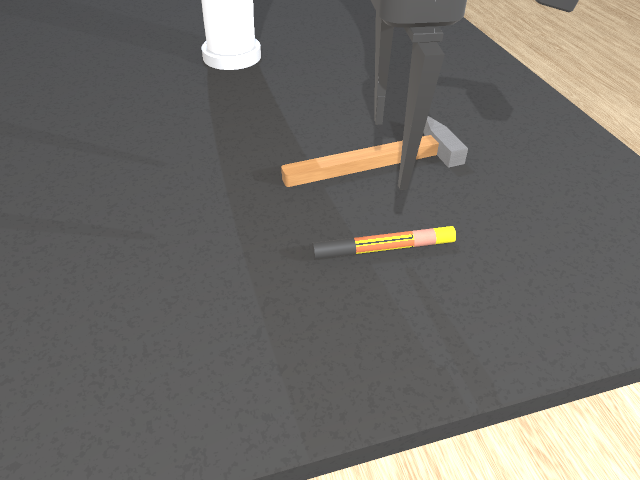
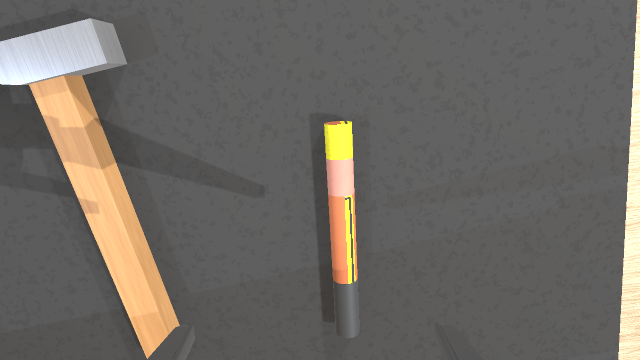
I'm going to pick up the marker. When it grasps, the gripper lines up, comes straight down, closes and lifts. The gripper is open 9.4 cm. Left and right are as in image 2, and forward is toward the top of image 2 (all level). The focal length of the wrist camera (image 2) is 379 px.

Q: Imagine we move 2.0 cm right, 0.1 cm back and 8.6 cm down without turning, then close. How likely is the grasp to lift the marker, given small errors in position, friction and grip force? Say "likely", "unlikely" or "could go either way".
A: unlikely

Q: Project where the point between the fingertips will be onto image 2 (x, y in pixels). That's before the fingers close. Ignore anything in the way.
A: [346, 240]

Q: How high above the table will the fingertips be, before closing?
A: 1.4 cm

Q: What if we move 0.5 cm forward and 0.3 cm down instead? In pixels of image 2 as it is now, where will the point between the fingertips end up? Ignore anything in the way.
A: [314, 314]

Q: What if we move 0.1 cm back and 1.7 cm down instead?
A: [314, 307]
